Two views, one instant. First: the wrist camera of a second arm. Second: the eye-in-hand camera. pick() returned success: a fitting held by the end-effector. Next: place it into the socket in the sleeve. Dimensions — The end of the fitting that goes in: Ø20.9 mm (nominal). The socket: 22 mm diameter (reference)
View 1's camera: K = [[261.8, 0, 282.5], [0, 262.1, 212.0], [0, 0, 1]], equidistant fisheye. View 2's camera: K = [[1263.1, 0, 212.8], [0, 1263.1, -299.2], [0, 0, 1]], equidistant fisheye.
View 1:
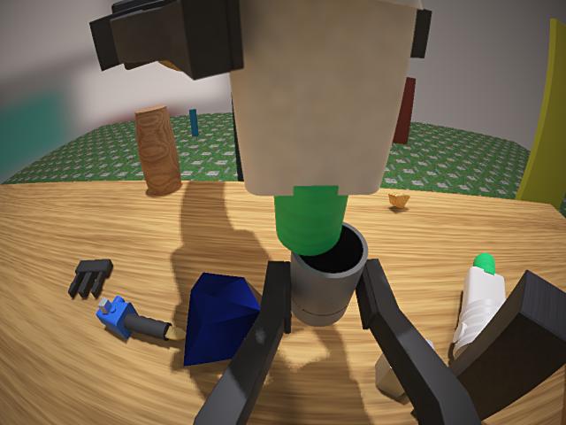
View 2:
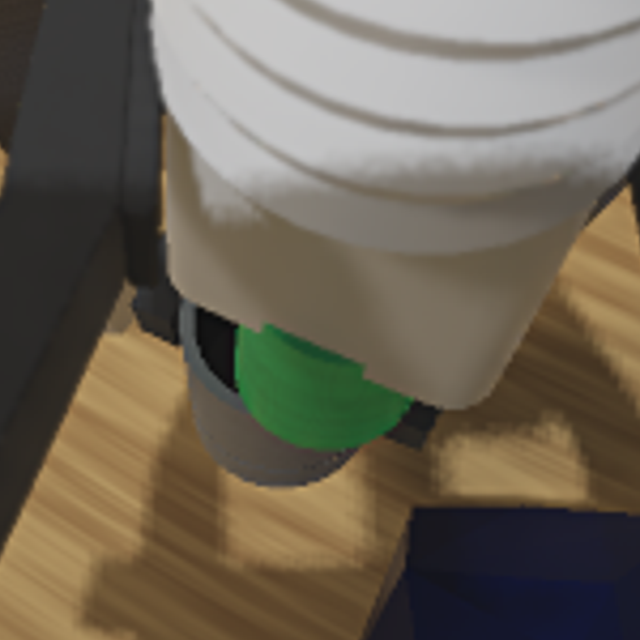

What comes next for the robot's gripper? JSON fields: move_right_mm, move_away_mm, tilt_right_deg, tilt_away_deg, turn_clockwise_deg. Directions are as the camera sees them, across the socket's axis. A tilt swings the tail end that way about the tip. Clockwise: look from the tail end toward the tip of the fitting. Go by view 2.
{"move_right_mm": -5.0, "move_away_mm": 6.7, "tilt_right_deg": -3, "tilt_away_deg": -4, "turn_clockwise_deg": 0}

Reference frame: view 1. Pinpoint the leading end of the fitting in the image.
[308, 230]

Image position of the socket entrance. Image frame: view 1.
[330, 245]

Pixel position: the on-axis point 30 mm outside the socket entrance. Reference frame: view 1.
[344, 165]

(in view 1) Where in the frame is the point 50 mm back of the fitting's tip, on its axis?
[317, 73]

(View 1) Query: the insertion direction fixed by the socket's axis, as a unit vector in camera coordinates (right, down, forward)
[0.00, 0.74, 0.67]

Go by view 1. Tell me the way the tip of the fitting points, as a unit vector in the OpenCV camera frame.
[0.02, 0.69, 0.73]

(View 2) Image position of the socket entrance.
[287, 320]

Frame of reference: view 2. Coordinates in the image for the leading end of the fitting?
[326, 369]

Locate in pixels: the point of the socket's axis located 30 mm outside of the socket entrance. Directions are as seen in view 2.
[292, 215]

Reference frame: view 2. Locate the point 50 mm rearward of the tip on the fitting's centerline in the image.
[384, 142]

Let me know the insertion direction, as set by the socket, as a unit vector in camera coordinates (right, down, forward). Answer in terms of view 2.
[0.03, 0.75, 0.66]

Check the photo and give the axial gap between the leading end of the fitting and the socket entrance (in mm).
2.4 mm

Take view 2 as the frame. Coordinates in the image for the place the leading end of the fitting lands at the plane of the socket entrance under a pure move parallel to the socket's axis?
[325, 375]

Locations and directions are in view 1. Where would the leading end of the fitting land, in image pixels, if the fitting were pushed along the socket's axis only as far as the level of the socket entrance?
[307, 235]
